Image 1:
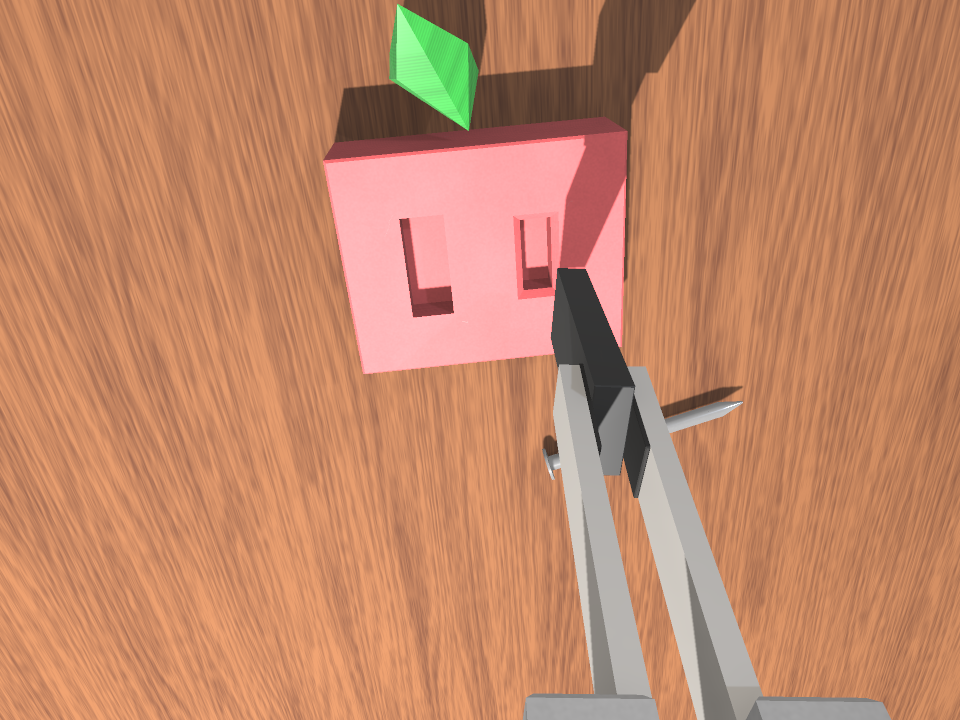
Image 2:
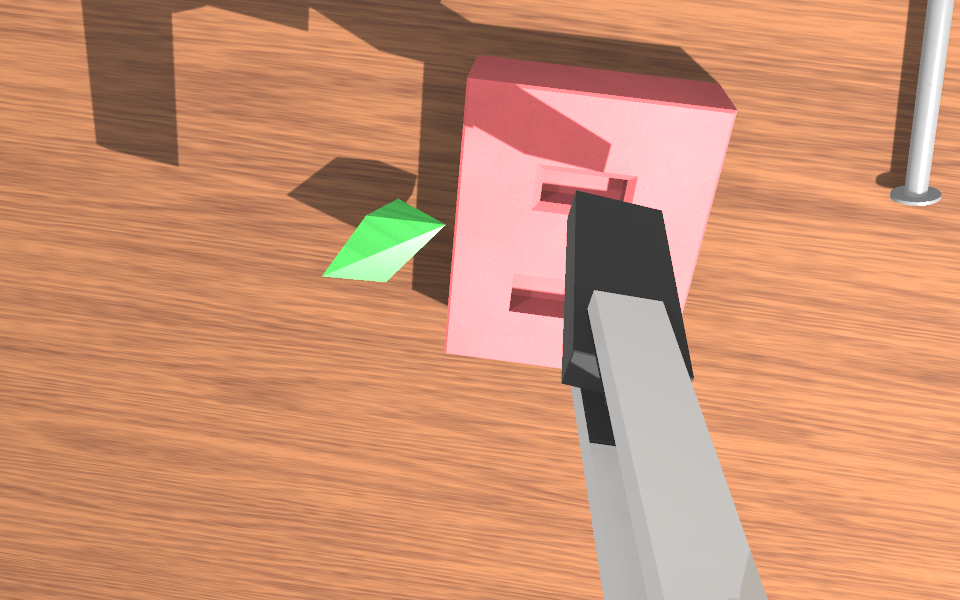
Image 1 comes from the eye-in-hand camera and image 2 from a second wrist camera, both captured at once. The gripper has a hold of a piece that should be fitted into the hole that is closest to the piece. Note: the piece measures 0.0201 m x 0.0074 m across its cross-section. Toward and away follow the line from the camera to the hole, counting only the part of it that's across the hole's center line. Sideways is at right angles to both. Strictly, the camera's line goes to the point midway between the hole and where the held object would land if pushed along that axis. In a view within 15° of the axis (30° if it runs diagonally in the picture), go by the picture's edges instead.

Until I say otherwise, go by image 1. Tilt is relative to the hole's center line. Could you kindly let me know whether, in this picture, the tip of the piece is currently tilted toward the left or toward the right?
The tip is tilted toward the right.
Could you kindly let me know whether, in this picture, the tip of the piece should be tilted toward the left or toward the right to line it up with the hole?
The tip should be tilted toward the left.
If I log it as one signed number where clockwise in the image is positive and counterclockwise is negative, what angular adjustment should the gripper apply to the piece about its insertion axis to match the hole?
-6.5°
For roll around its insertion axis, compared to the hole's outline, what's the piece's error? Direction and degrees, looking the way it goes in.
Clockwise 6.5°
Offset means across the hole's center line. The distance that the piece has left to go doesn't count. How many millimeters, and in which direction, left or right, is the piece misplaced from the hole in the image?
2 mm, right
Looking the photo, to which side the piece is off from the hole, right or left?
Right
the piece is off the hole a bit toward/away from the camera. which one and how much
away, 7 mm
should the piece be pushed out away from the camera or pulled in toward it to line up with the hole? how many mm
pulled in toward the camera, 7 mm
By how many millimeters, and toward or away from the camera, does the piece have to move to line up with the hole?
7 mm toward the camera.
